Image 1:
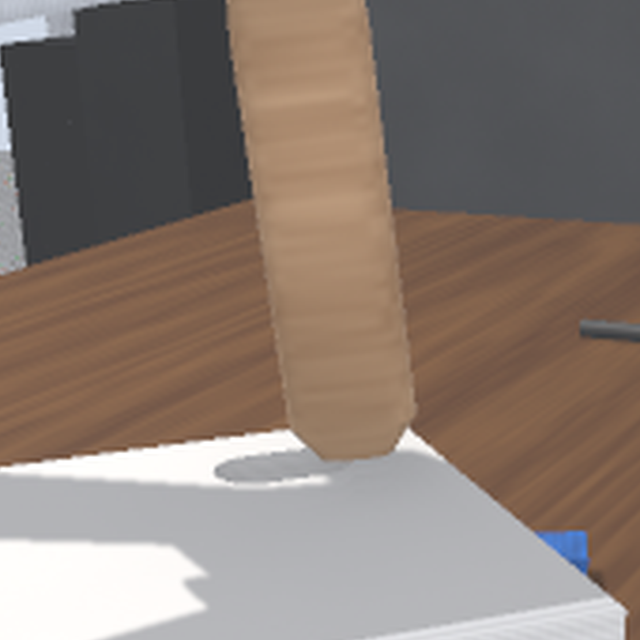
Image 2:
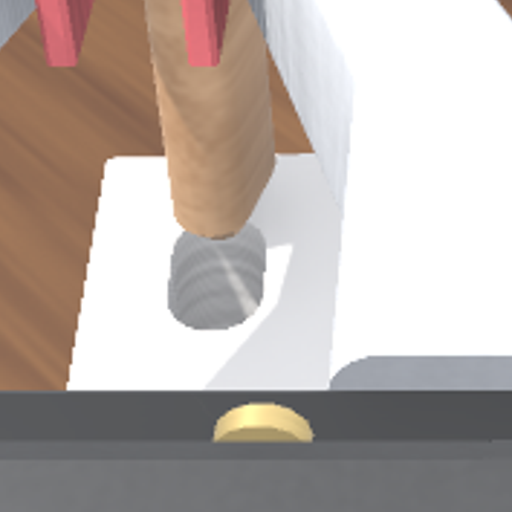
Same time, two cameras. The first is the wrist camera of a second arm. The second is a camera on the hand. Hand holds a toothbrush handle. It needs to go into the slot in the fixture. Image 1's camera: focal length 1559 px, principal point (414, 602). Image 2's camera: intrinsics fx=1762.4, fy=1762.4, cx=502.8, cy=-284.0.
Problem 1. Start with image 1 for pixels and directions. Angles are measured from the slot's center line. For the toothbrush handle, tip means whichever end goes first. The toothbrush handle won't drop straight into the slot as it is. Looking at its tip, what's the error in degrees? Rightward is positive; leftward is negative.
+5°
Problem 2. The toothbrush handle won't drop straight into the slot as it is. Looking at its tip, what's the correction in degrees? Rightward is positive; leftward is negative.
-5°
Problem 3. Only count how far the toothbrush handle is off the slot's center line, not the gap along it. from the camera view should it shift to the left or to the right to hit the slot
to the left
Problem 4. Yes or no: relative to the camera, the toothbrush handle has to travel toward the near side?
Yes
